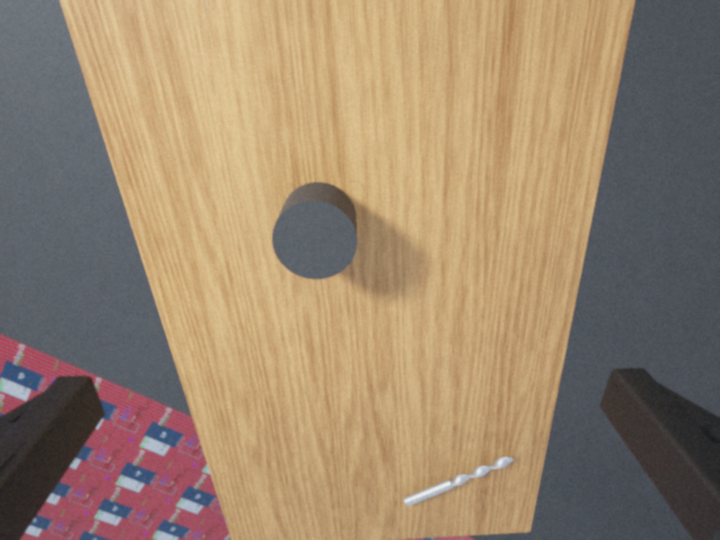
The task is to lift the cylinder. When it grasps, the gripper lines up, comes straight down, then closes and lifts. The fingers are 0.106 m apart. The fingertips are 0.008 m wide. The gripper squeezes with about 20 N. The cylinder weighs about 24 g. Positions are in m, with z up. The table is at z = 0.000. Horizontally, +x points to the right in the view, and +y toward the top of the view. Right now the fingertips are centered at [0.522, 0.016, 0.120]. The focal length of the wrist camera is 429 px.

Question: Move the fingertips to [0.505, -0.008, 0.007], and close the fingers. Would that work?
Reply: No.
